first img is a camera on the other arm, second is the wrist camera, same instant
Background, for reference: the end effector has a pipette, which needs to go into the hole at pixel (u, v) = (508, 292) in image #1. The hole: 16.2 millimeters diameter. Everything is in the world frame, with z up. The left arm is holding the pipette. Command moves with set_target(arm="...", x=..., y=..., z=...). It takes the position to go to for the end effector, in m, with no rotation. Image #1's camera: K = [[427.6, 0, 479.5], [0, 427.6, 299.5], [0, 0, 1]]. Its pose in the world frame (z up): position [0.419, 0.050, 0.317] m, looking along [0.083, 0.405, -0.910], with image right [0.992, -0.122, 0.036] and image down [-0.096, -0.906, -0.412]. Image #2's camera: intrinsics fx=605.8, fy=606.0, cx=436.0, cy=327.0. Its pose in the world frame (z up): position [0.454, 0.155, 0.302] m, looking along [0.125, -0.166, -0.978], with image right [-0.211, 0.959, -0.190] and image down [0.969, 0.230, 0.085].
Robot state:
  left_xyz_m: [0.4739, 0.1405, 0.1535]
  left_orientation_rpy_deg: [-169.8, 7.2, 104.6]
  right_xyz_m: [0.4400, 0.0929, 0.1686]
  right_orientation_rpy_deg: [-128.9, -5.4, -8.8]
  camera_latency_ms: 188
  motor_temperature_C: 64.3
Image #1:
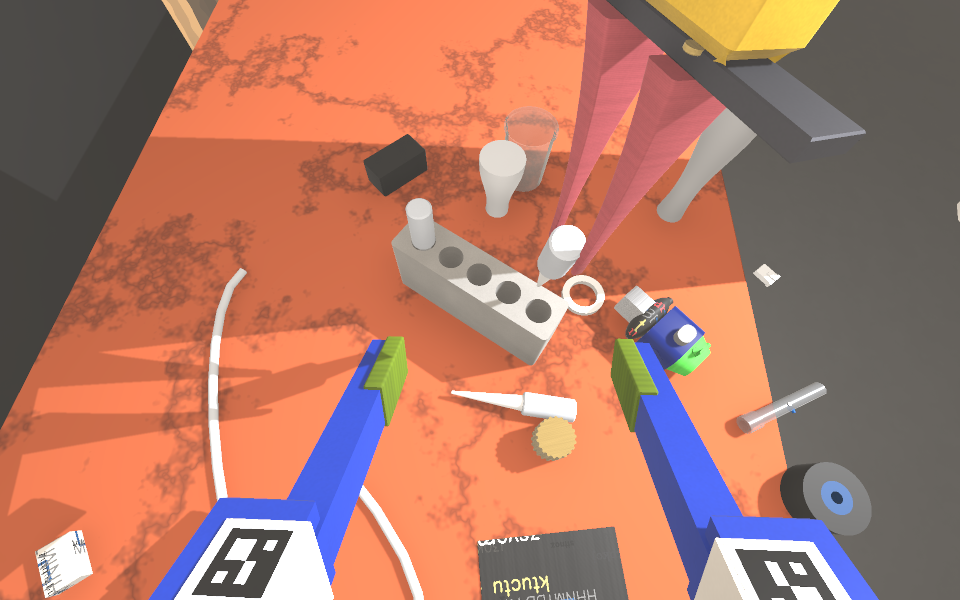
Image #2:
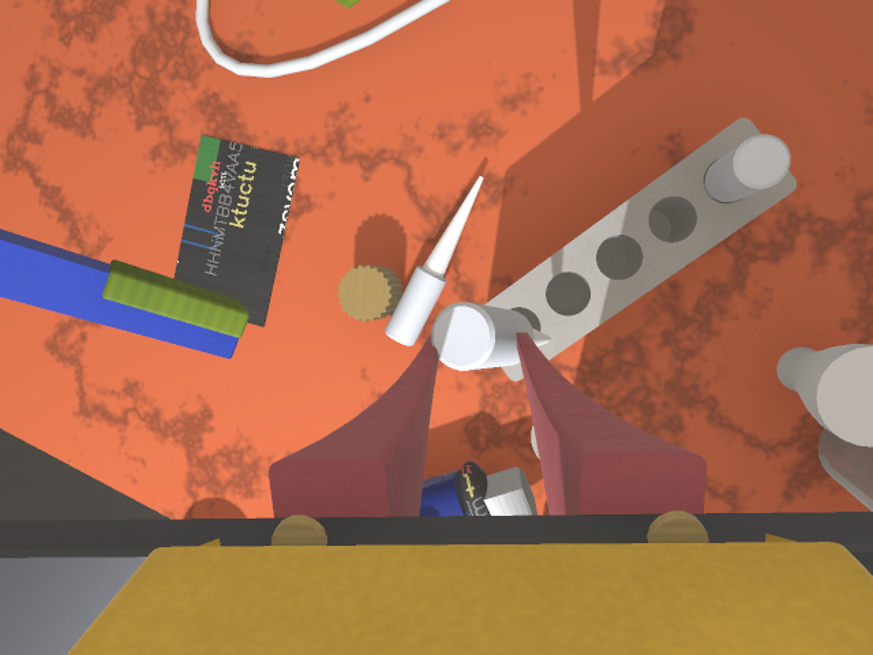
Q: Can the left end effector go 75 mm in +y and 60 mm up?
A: set_target(arm="left", x=0.4739, y=0.2155, z=0.2135)
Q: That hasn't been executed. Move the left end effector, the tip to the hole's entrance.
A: set_target(arm="left", x=0.4574, y=0.1439, z=0.1402)
